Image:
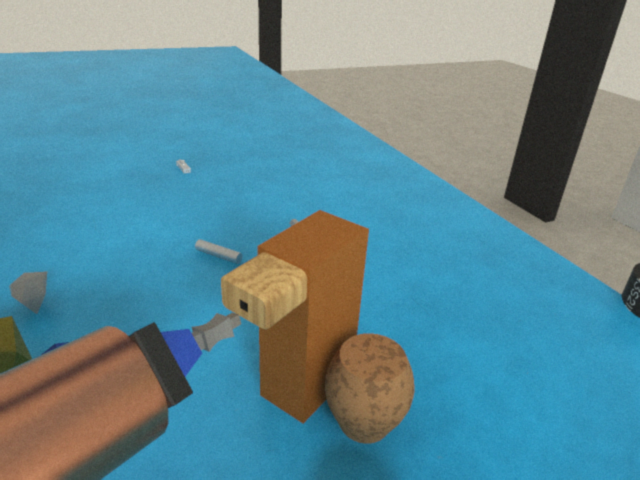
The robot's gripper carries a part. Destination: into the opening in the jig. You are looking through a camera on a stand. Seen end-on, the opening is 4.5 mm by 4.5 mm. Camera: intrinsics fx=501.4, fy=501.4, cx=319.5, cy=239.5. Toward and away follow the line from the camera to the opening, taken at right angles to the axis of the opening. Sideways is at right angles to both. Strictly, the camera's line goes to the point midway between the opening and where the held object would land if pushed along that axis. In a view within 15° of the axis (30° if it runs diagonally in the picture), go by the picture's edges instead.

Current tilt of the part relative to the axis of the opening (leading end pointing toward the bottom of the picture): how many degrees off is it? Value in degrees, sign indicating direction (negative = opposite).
5
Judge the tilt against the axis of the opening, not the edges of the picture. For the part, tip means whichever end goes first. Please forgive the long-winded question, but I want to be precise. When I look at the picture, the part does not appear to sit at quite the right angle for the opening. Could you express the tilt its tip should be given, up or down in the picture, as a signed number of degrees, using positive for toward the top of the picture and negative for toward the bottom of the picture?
+5°
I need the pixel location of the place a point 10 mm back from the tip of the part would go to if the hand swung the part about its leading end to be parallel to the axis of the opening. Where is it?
(218, 331)
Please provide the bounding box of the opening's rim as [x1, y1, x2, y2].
[239, 298, 248, 312]
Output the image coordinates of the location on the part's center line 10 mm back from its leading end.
(216, 329)
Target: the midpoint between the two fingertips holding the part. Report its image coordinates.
(181, 348)
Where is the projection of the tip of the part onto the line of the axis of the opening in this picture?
(239, 308)
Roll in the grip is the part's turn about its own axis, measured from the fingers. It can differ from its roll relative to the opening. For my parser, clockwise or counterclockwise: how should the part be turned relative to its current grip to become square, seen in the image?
counterclockwise
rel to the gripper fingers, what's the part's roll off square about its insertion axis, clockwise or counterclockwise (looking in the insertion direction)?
clockwise
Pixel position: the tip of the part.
(236, 318)
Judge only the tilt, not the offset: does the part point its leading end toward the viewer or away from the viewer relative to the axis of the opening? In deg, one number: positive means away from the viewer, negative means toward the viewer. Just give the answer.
-3
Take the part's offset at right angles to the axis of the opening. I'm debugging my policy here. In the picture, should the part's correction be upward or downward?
Upward
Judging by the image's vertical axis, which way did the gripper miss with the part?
Down
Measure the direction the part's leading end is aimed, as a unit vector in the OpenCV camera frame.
[0.66, -0.34, 0.67]
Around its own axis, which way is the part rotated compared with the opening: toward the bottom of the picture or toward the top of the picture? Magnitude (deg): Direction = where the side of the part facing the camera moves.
Hard to tell from this view: probably between 46 deg up and 7 deg up. I'd look again from closer, or from another side.
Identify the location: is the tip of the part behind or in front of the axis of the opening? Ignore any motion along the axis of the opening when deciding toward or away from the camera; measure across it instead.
behind
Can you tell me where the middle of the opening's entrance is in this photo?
(243, 305)
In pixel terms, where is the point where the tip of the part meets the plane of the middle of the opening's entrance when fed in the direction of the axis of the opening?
(241, 315)
